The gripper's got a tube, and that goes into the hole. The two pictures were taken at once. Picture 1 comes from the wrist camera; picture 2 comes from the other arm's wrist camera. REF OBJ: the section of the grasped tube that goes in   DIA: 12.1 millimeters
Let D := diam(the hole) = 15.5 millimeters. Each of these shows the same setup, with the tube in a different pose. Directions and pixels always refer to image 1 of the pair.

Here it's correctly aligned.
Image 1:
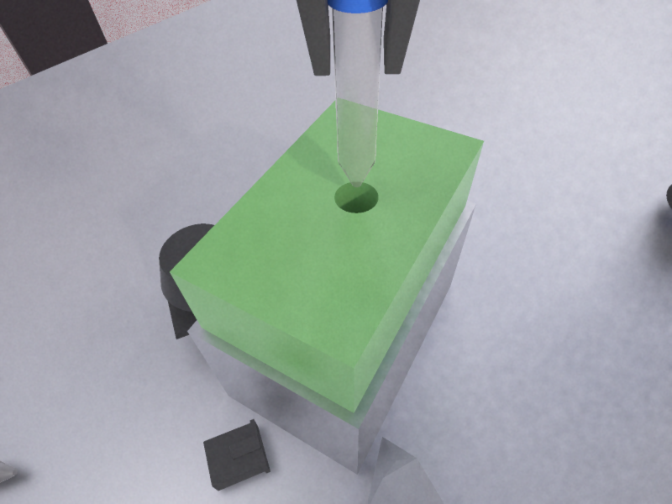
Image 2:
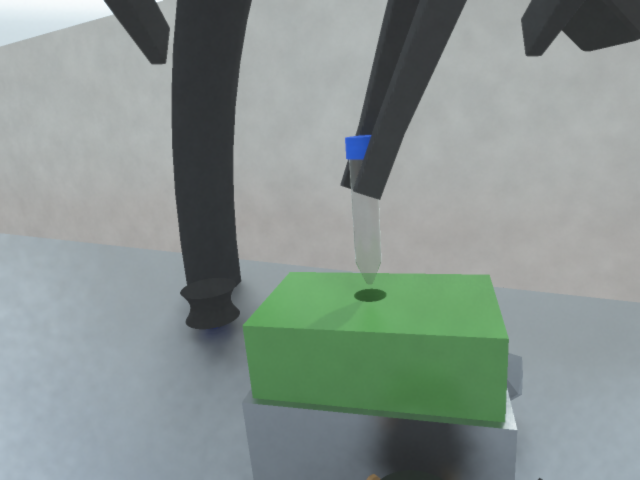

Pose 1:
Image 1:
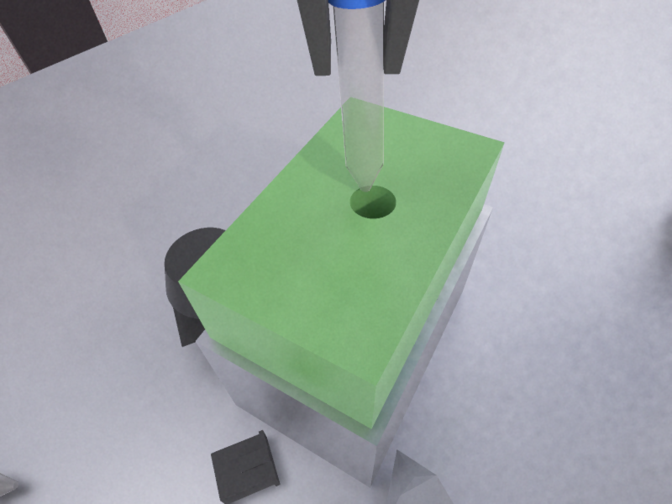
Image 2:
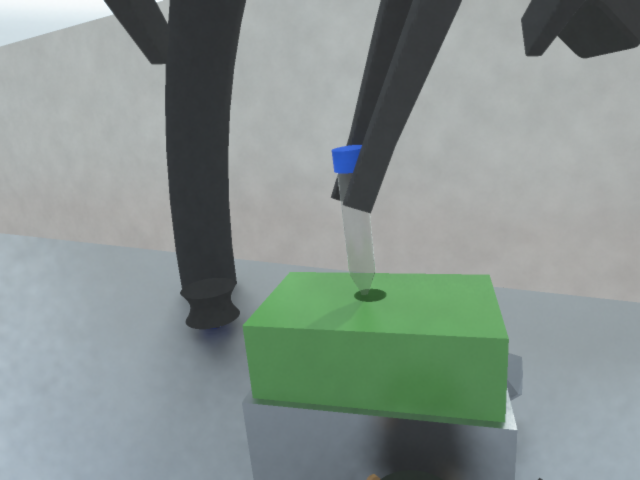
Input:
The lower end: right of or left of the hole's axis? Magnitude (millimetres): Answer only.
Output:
left, 3 mm

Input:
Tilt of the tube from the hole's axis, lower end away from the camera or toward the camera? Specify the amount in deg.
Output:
toward, 4°

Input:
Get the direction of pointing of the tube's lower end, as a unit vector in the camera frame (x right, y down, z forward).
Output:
[0.08, 0.66, 0.75]

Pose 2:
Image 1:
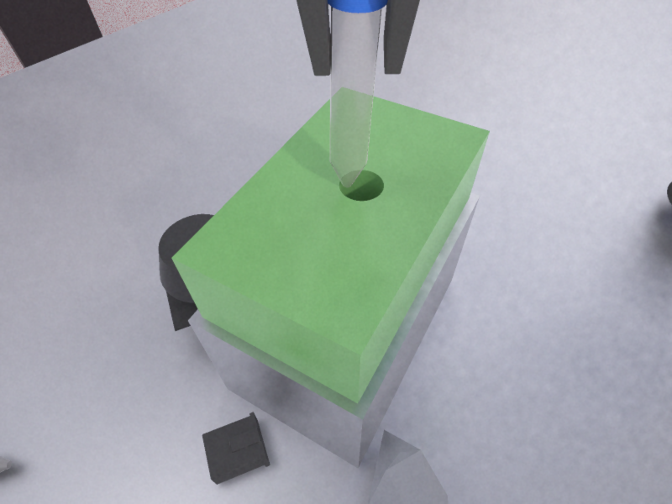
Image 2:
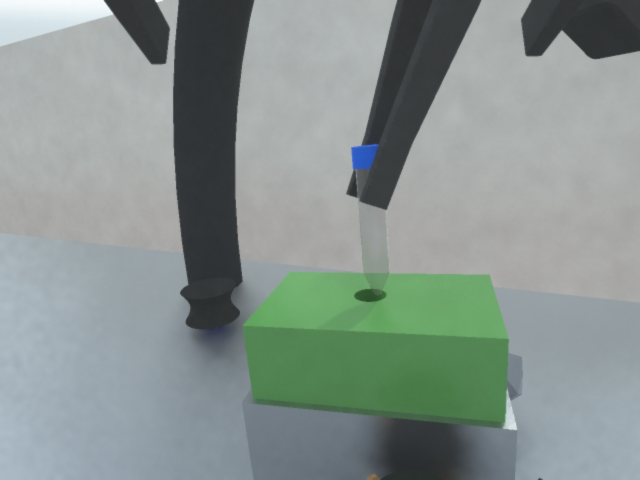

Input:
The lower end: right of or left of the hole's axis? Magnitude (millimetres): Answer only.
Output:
left, 5 mm

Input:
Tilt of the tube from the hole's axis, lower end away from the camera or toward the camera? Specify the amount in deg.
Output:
0°

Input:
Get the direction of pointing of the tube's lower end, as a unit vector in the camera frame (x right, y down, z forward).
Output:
[-0.02, 0.61, 0.79]

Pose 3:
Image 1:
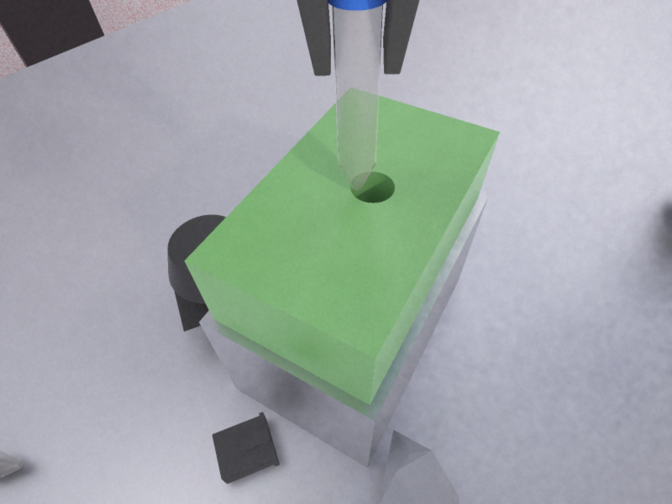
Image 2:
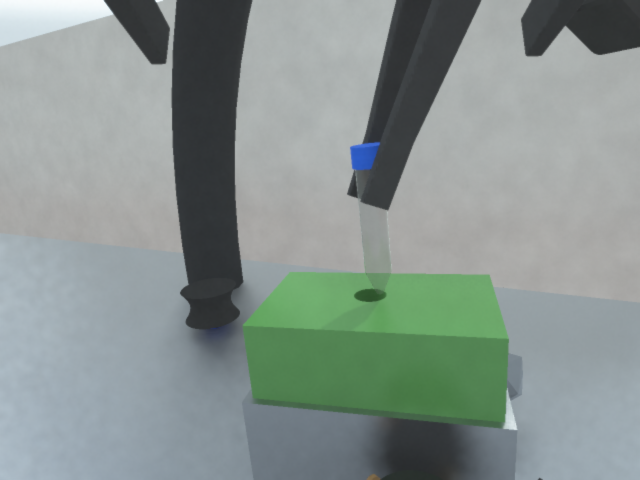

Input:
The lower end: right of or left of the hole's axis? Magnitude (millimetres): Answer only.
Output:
left, 5 mm

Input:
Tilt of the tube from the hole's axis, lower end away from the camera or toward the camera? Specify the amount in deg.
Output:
toward, 2°

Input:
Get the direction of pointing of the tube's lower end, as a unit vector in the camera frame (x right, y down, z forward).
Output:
[0.04, 0.64, 0.77]

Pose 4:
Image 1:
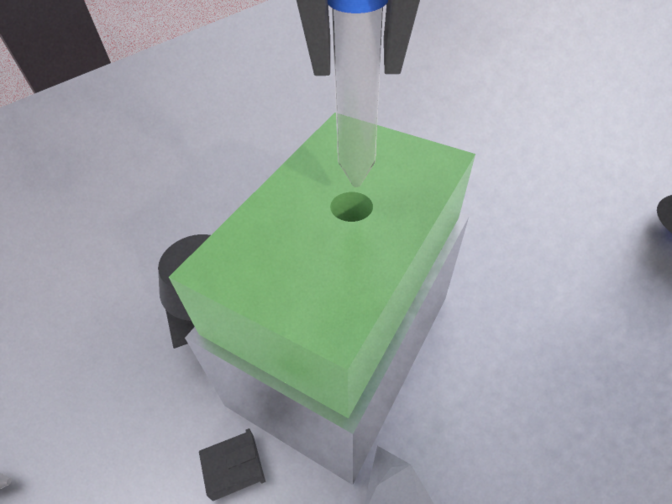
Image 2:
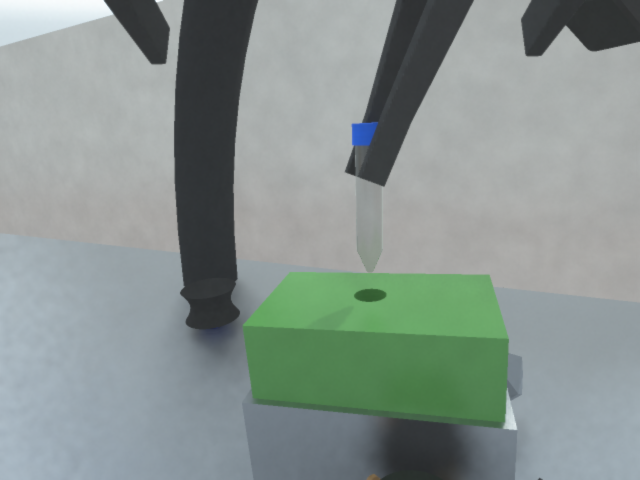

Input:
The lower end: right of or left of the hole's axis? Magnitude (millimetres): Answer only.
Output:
right, 2 mm

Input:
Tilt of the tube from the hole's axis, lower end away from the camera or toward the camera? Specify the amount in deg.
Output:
away, 2°

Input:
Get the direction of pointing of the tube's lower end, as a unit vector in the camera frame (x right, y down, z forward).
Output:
[0.04, 0.61, 0.79]

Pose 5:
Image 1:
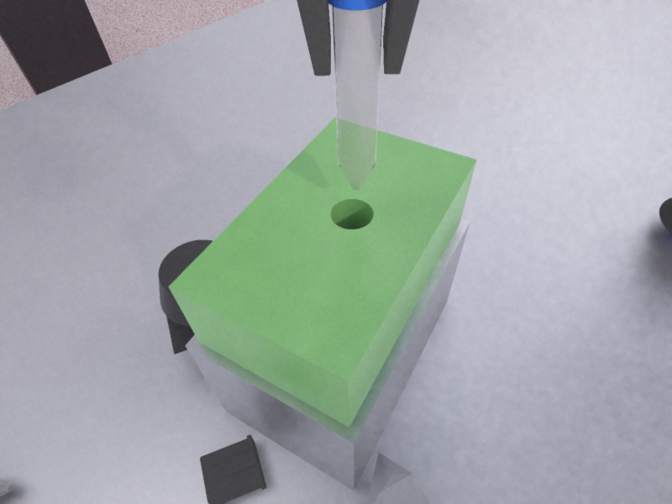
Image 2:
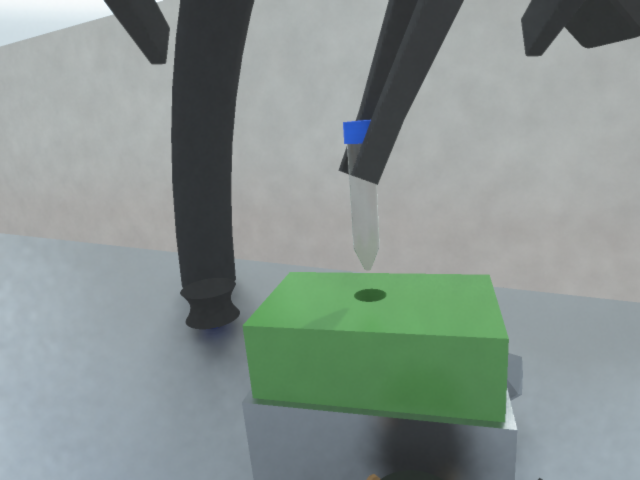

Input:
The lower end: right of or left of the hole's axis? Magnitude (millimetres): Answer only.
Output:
right, 2 mm

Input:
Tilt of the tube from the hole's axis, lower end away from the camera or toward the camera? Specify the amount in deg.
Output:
0°

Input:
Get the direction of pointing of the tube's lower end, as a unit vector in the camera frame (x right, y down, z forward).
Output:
[0.04, 0.64, 0.77]
